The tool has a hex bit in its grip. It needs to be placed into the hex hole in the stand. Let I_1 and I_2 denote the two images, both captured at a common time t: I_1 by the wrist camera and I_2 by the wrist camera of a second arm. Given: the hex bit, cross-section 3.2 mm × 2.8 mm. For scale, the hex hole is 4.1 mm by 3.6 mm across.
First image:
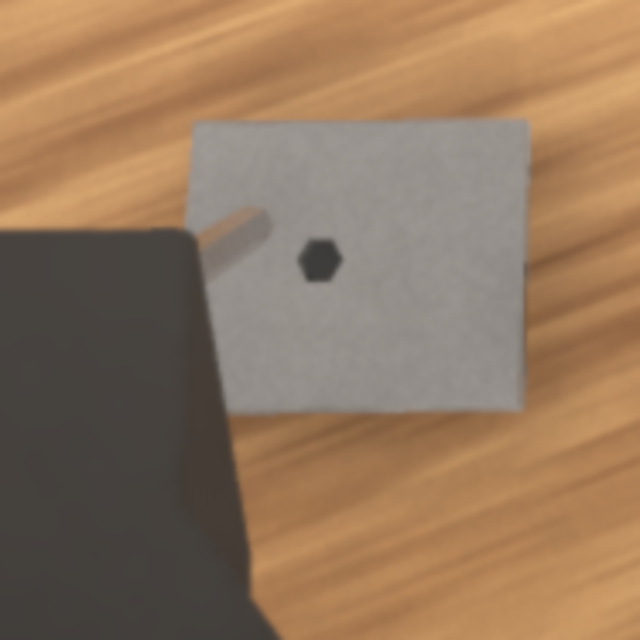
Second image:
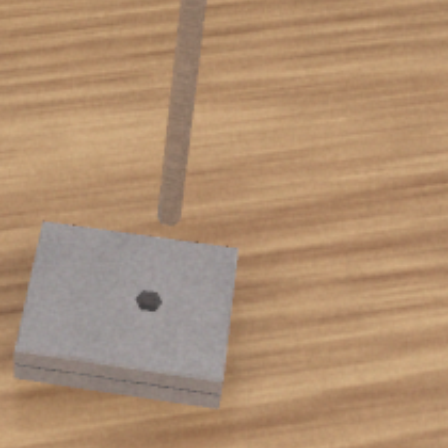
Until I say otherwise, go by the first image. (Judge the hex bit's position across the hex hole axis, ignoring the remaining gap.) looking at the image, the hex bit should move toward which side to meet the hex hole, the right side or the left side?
the right side
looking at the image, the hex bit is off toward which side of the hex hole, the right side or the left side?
the left side
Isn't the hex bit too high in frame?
Yes
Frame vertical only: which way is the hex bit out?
Toward the top
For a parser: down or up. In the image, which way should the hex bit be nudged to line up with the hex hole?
down
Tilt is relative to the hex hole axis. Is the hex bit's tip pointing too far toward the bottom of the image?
No
